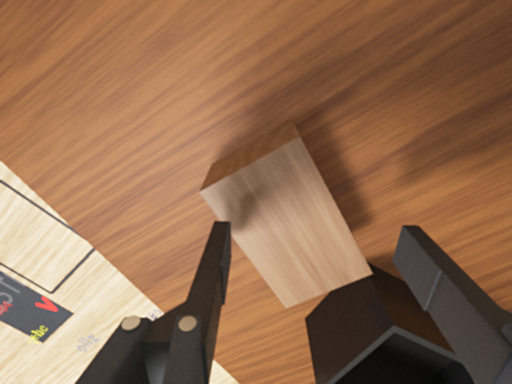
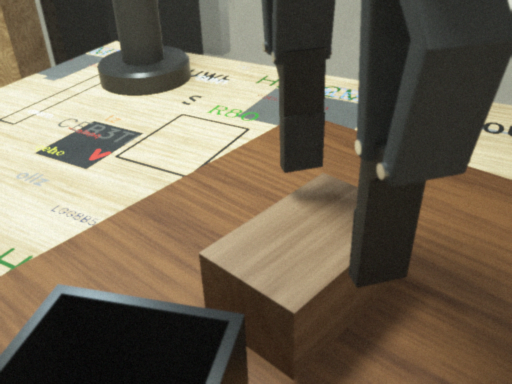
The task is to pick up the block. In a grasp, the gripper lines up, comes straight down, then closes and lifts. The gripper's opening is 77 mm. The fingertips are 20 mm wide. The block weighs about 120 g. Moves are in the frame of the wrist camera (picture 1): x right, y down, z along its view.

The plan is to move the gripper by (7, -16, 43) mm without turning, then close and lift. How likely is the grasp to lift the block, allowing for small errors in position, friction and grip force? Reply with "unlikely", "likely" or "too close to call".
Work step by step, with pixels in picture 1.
Open fingertips: (248, 202) and (372, 205)
Their height above the table: 8 mm
Way in: a finger hits the block at (245, 246).
Answer: unlikely

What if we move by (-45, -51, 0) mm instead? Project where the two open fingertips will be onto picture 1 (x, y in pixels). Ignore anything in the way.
(135, 130) and (300, 134)
